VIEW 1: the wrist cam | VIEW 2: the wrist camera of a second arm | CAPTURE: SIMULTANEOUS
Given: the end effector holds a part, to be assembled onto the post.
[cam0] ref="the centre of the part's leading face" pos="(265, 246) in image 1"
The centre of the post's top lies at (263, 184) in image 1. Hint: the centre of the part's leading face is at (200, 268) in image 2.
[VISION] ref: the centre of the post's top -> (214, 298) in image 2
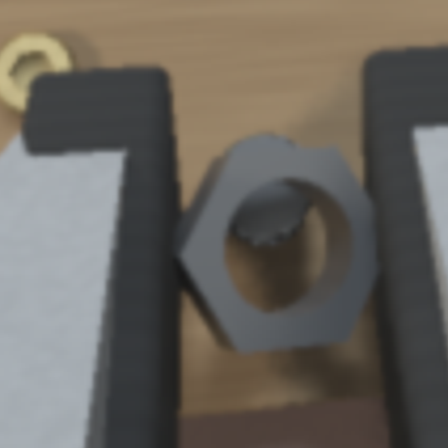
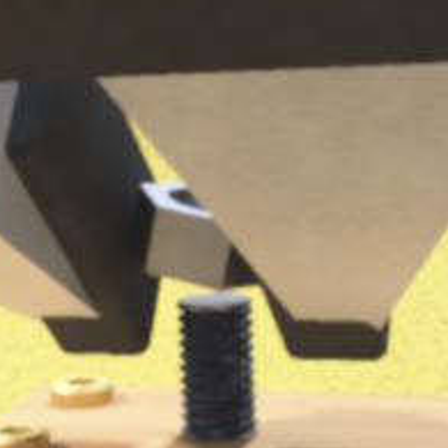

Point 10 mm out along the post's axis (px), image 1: (261, 169)
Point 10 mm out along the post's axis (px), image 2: (209, 166)
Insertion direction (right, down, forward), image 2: [0.06, 0.98, 0.18]
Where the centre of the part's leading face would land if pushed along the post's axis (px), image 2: (201, 307)
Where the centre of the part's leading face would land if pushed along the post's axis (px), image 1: (266, 248)
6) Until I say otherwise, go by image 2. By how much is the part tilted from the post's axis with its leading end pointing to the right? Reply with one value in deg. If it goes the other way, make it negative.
-13
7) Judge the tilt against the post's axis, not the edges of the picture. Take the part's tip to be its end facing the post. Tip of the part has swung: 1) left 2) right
1
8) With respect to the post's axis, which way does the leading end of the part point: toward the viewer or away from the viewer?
Away
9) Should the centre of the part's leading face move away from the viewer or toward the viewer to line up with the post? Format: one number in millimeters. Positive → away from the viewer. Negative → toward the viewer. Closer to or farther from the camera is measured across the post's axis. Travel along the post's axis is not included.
3
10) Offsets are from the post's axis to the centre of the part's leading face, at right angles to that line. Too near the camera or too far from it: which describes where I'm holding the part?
Too near the camera.
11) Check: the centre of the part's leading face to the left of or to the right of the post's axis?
Left
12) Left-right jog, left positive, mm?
-1 mm
